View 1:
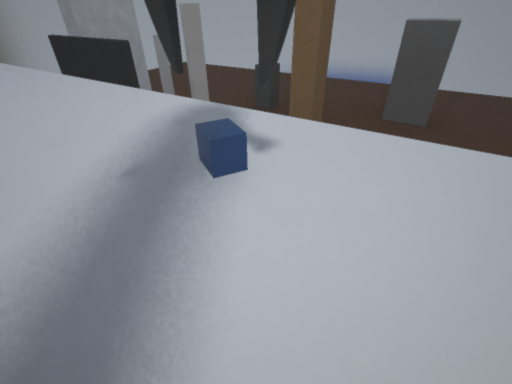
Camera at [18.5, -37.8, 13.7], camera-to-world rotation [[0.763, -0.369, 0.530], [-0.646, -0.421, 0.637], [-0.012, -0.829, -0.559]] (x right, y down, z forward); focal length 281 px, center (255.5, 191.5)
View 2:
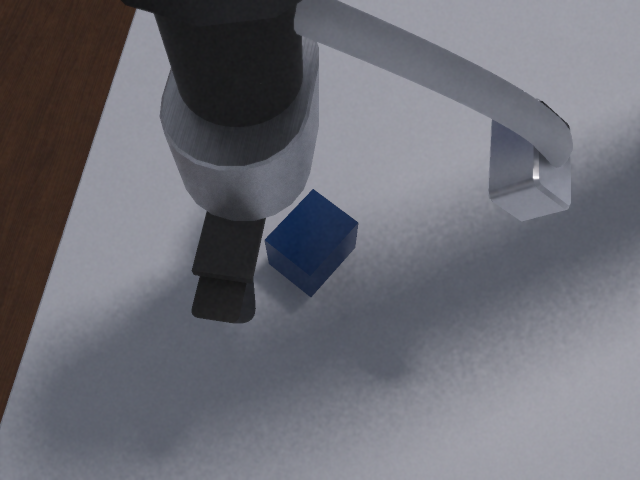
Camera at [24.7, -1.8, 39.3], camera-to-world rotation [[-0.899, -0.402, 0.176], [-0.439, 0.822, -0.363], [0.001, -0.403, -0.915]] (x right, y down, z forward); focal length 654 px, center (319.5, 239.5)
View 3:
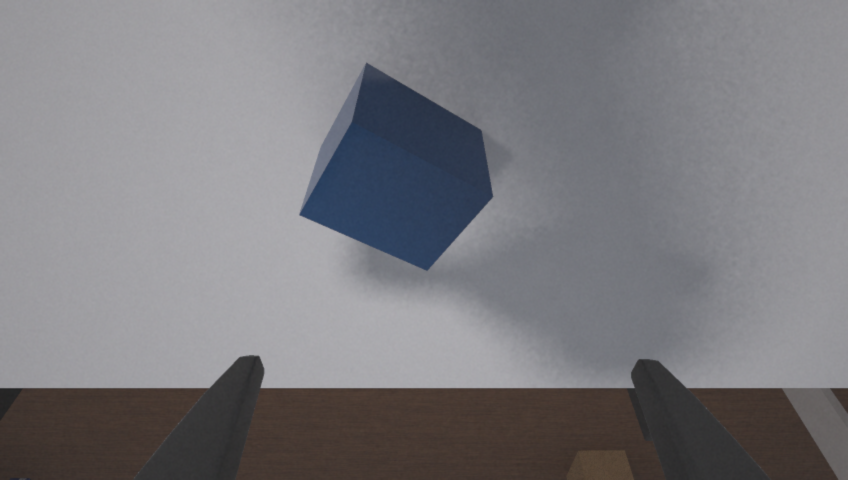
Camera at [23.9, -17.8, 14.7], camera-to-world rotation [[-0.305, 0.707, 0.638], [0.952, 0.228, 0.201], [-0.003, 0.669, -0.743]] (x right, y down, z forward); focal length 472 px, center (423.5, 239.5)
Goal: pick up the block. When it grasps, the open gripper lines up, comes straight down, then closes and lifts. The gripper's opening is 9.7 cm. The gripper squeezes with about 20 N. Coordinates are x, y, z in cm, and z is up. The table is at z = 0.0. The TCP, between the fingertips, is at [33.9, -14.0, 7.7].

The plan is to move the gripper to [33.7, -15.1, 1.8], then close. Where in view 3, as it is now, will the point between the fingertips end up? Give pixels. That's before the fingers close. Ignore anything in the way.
[412, 208]

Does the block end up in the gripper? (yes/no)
no

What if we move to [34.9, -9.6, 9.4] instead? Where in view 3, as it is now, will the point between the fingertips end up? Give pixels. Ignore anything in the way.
[592, 467]
